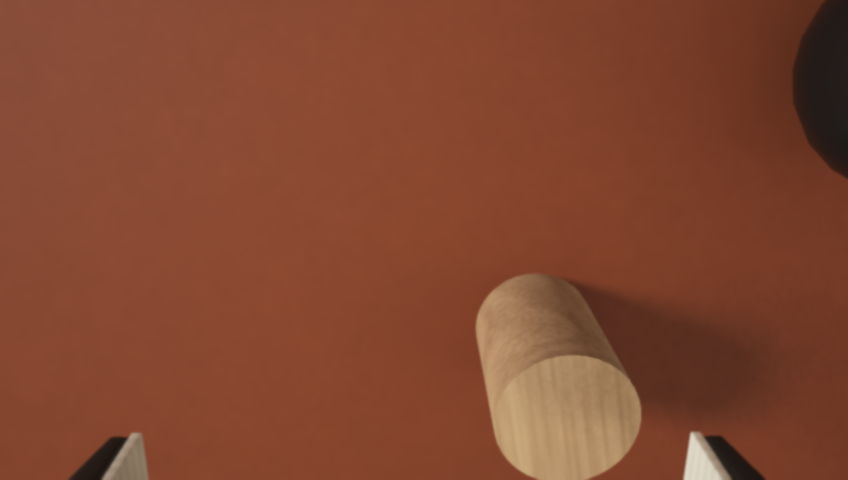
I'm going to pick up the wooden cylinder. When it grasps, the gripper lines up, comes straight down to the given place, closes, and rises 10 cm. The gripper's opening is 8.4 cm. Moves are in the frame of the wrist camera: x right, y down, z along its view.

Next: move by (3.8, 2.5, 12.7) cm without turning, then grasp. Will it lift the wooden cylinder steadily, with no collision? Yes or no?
No
